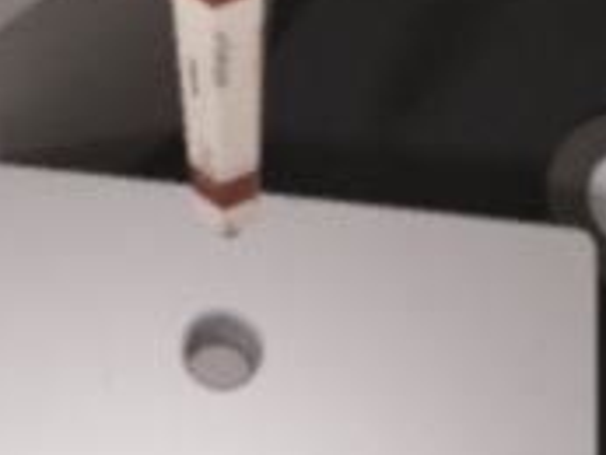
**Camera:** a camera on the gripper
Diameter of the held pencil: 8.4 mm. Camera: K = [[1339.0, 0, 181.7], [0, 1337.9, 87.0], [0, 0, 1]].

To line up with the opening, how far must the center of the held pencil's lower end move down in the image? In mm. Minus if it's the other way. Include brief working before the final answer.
Bottom at (228, 238), opening at (222, 349)
Gap along the axis ≈ 27.2 mm
Pushed straight in, it lands at (222, 290)
Its miss has a component of 58.7 px up in the image
Scale that way ≈ 6.59 px/mm
Offset = 58.7 / 6.59 = 8.9 mm
Answer: 8.9
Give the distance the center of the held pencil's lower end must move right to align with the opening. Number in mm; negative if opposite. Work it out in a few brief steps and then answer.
Bottom at (228, 238), opening at (222, 349)
Gap along the axis ≈ 27.2 mm
Pushed straight in, it lands at (222, 290)
Its miss has a component of 1.5 px right
Scale that way ≈ 6.68 px/mm
Offset = 1.5 / 6.68 = 0.2 mm
Answer: -0.2
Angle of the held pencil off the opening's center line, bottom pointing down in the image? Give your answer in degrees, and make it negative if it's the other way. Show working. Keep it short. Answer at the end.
Bottom at (228, 238)
50 mm back along its center line: (223, 82)
If it were straight, that would be at (244, 90)
The difference has a component of 7.7 px up in the image
At about 9.35 px/mm, that's 7.7 / 9.35 = 0.8 mm
Its tail end leans asin(0.8 / 50) = 1° that way, so its bottom points down in the image
Answer: 1
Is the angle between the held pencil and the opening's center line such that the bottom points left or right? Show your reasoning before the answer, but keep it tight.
Bottom at (228, 238)
50 mm back along its center line: (223, 82)
If it were straight, that would be at (244, 90)
The difference has a component of 21.4 px left
At about 10.18 px/mm, that's 21.4 / 10.18 = 2.1 mm
Its tail end leans asin(2.1 / 50) = 2° that way, so its bottom points right
Answer: Right
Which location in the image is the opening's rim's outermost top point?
(221, 313)
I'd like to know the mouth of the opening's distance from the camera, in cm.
20.3 cm
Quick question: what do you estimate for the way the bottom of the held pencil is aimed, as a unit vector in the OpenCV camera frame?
[0.04, 0.41, 0.91]
